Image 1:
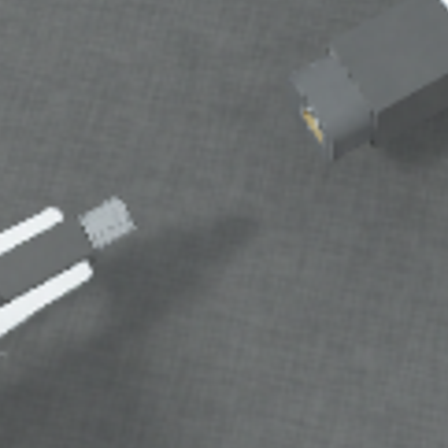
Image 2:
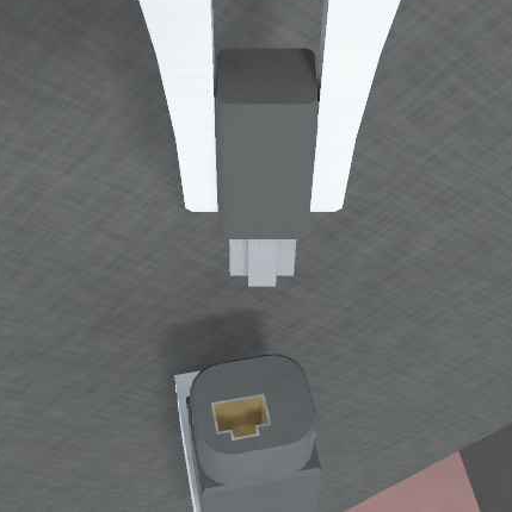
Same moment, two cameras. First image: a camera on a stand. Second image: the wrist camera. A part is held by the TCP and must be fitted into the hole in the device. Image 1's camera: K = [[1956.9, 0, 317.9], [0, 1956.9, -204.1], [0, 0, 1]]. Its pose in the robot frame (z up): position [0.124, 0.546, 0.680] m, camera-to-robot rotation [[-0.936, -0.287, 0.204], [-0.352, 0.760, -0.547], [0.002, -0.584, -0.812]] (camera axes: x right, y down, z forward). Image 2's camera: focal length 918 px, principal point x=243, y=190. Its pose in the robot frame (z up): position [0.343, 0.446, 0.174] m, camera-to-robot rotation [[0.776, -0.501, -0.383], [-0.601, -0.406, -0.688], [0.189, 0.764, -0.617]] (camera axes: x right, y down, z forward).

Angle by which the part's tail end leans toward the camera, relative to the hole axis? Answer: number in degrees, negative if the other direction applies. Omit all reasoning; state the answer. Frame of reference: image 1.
0

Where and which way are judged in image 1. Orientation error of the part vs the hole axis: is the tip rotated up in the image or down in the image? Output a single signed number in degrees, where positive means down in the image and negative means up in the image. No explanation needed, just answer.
0

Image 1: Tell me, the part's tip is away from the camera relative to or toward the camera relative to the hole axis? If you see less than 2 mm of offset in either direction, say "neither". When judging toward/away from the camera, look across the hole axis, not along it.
neither

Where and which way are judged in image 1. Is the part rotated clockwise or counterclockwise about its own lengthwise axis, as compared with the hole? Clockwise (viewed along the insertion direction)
clockwise

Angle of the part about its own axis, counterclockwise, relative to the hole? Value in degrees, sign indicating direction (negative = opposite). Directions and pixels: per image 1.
-11

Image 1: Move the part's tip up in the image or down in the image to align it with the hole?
down
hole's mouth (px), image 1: x=312, y=125
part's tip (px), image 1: x=126, y=213
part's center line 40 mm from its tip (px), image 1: x=16, y=274
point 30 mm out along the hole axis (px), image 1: x=236, y=168
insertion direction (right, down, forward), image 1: [0.85, -0.42, 0.31]
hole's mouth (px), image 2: x=240, y=413
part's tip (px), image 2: x=261, y=261
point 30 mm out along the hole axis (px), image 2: x=240, y=354
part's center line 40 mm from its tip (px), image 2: x=265, y=112
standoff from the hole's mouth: 69.3 mm
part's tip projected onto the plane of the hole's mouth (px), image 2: x=257, y=422
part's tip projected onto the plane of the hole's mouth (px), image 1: x=307, y=113

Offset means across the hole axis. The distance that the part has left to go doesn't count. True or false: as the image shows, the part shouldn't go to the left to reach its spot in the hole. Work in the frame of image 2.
False

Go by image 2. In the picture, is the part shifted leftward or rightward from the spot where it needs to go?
It's shifted rightward.
